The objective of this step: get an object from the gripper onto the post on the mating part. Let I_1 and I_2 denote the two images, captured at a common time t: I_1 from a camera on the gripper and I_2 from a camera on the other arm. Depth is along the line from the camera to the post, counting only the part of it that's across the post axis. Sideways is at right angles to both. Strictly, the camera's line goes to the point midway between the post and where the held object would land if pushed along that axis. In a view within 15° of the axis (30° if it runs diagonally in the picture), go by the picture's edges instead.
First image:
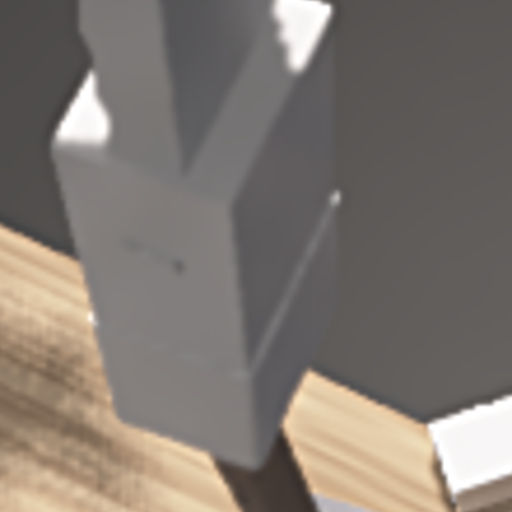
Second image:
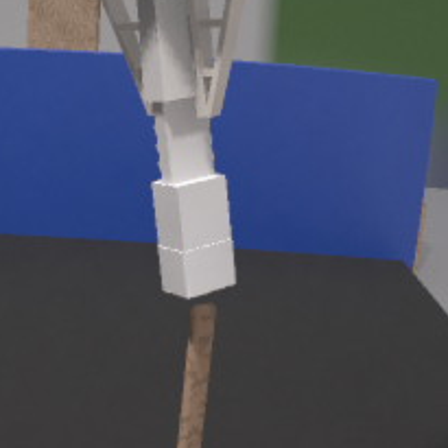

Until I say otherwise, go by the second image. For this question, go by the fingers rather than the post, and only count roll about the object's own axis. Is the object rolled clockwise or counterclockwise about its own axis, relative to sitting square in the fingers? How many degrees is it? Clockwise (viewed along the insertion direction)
Clockwise, 20°

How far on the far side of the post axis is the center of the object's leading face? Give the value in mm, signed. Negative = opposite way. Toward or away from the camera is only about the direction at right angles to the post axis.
-1.3

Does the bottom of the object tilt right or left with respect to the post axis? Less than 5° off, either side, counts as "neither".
Right

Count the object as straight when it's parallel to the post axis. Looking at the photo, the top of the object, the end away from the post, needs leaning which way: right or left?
right

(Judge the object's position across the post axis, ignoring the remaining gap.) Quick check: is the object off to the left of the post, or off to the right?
It's off to the left.

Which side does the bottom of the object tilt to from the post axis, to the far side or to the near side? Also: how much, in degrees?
0°
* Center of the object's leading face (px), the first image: (229, 359)
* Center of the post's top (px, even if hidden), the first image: (234, 415)
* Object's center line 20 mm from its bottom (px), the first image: (206, 174)
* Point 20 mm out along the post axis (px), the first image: (163, 272)
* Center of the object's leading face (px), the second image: (199, 287)
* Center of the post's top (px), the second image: (203, 305)
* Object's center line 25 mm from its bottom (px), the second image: (189, 191)
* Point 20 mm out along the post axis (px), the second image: (210, 229)
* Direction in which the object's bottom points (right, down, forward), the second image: [0.14, 0.94, 0.32]
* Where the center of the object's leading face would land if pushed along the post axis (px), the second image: (197, 306)
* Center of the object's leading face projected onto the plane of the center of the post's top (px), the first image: (244, 392)

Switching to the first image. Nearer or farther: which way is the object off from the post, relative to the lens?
Farther

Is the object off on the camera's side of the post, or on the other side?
the other side
